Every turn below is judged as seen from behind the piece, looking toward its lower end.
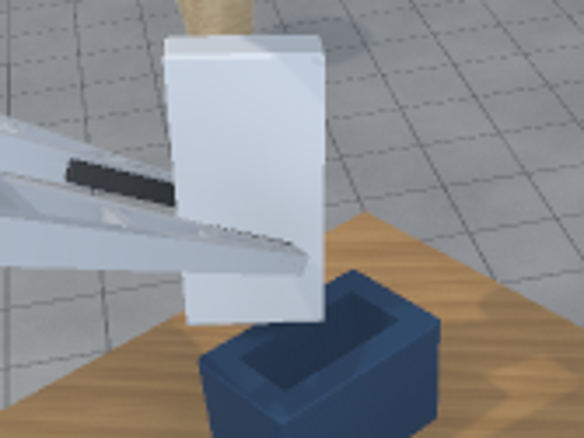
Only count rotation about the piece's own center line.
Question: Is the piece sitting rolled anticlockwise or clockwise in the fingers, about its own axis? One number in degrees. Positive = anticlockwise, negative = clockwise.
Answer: -32
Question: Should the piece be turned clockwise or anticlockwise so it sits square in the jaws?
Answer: anticlockwise
